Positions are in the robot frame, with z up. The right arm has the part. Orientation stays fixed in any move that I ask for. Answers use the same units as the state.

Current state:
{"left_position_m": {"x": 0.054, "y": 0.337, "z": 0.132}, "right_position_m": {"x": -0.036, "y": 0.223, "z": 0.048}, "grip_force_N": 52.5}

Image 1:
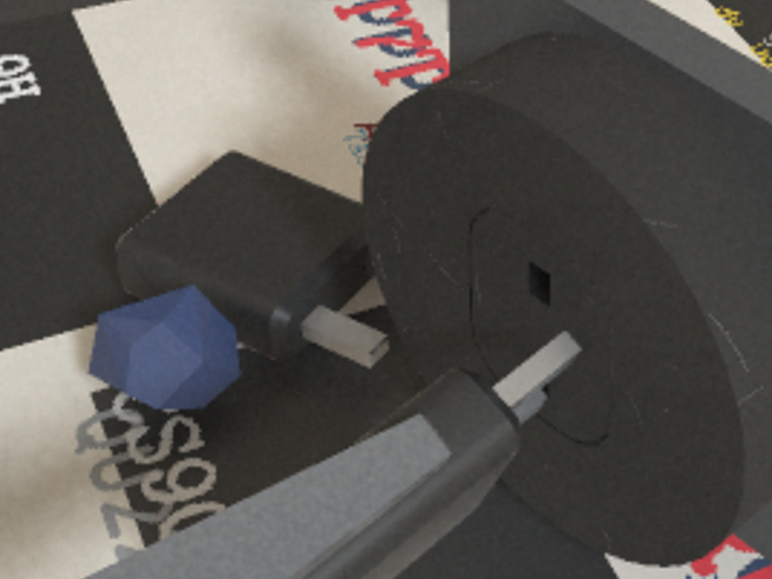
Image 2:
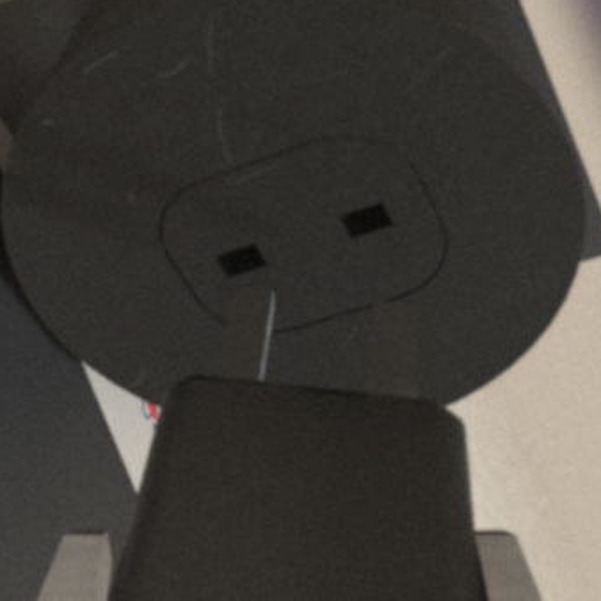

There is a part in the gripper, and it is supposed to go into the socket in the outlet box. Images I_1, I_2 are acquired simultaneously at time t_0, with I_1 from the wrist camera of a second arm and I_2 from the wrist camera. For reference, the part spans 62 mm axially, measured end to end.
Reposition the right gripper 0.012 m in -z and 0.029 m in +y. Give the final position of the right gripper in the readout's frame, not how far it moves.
{"x": -0.036, "y": 0.252, "z": 0.036}
